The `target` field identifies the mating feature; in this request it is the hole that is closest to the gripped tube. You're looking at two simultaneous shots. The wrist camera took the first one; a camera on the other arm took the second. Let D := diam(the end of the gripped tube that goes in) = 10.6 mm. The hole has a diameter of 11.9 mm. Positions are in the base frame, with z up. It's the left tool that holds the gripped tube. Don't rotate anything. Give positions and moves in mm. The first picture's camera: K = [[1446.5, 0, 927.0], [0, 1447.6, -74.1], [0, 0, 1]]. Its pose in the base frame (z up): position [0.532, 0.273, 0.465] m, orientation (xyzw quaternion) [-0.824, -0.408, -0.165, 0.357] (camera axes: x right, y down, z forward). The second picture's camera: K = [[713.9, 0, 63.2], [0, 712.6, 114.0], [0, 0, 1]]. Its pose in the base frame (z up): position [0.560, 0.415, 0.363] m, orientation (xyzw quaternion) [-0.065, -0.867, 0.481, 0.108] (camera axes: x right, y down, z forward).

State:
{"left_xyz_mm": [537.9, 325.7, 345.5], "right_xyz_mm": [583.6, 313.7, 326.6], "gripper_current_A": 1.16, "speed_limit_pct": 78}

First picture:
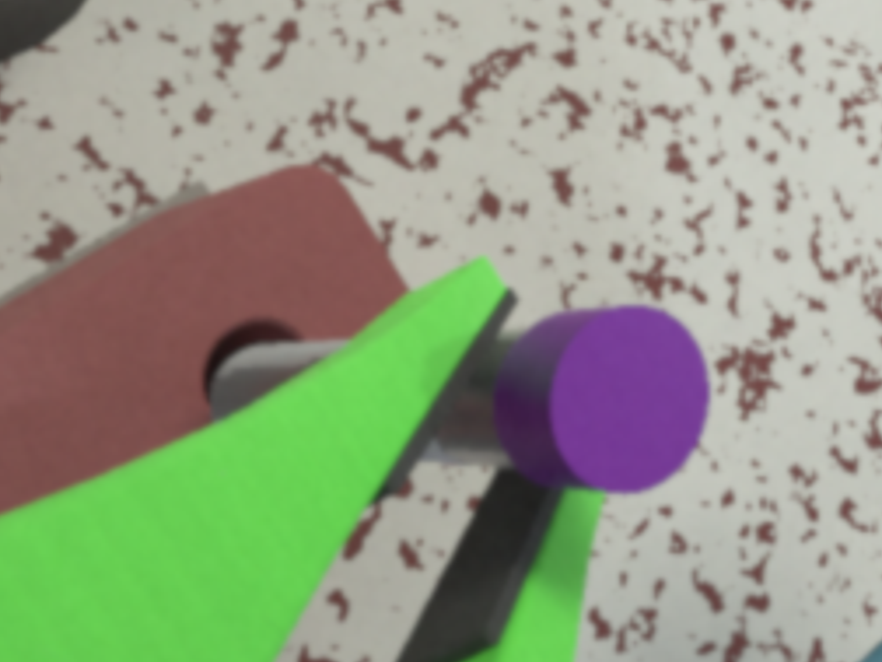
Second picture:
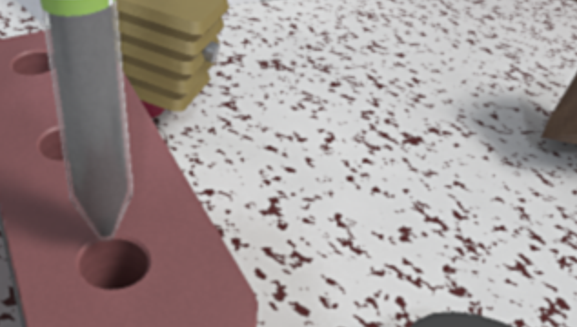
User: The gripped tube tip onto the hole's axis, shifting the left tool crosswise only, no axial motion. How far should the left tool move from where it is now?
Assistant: [0.0, 4.0, 0.0]

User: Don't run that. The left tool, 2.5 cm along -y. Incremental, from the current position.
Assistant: [0.0, -25.0, 0.0]
